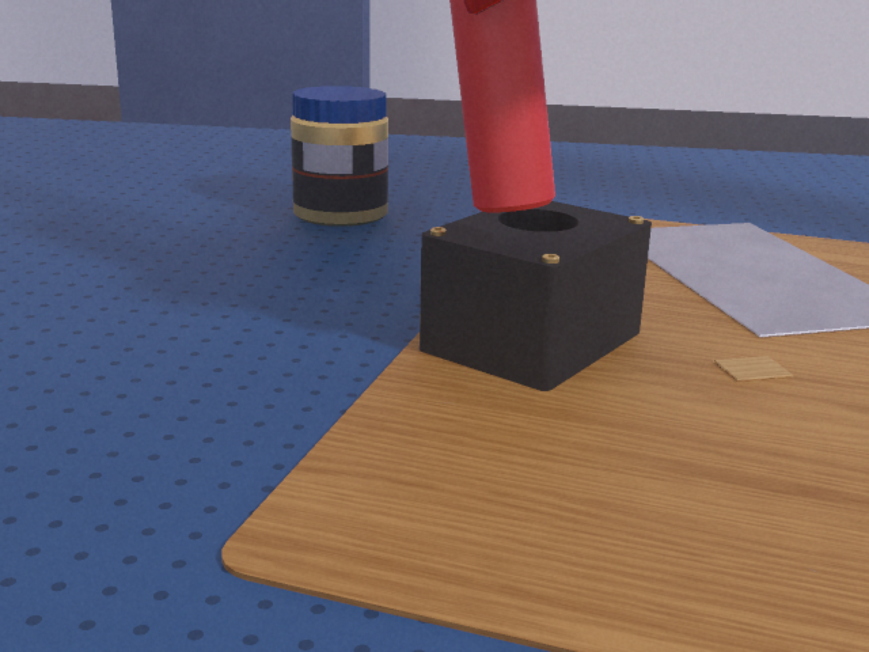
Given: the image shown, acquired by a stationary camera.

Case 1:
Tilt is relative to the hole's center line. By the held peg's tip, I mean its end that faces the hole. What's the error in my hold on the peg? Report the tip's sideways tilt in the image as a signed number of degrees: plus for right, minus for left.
9°
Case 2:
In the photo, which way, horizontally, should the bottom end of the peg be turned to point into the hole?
Left
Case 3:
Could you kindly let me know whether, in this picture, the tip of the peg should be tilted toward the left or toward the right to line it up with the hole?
The tip should be tilted toward the left.
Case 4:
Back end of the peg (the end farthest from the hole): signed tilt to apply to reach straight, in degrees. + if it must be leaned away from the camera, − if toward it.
-7°
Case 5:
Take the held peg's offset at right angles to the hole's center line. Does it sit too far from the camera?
No.
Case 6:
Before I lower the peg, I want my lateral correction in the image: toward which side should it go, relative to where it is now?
The right.
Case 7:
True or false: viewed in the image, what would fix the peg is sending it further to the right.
True
